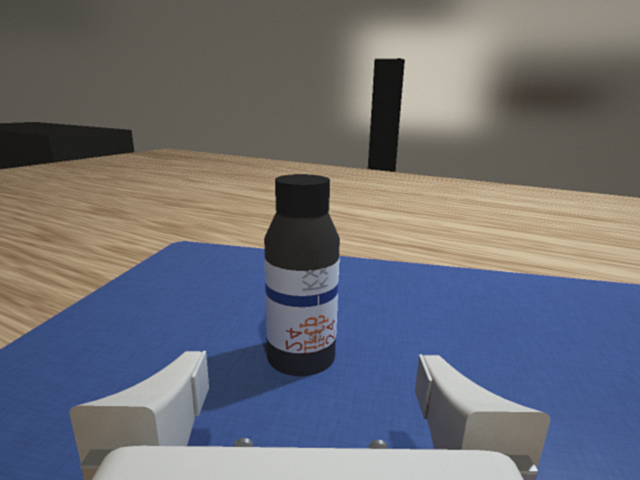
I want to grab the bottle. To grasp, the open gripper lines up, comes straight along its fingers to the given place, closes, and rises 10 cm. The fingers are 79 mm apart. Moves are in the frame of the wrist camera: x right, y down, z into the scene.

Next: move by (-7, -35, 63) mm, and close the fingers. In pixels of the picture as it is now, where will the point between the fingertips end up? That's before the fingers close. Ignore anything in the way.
(302, 267)

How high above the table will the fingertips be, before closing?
58 mm

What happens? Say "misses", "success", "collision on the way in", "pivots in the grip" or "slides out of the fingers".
success
